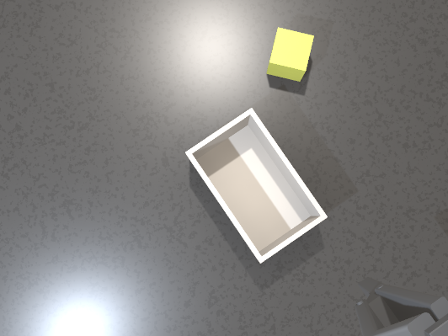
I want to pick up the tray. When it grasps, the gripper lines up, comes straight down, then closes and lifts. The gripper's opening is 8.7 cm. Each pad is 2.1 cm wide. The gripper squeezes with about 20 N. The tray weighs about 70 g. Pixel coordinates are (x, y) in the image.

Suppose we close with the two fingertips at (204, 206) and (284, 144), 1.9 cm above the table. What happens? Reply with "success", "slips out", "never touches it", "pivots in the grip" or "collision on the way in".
success
